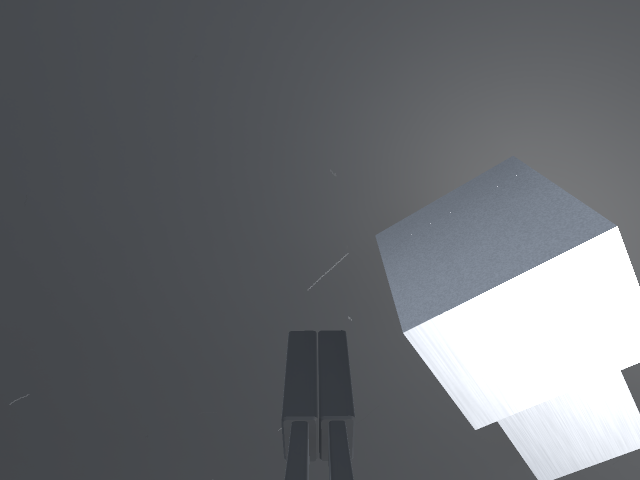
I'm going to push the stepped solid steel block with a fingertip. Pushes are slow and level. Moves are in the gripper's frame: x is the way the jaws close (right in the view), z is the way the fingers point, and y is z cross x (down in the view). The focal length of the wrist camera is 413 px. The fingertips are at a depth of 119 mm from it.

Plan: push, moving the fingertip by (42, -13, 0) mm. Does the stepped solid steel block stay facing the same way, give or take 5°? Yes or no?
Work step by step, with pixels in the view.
The push goes from (317, 350) to (469, 311).
In the view, it goes mostly right.
The center of mass is at (519, 329). Projected to the push's height, it's at (544, 366).
The push's line passes above the center of mass.
Pushing right, above the center of mass, turns it clockwise.
Answer: No

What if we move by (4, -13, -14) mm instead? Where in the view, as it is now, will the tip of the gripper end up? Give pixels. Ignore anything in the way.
(335, 351)

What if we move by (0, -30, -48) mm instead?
(318, 424)

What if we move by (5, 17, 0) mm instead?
(332, 392)

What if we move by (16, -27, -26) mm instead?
(395, 340)
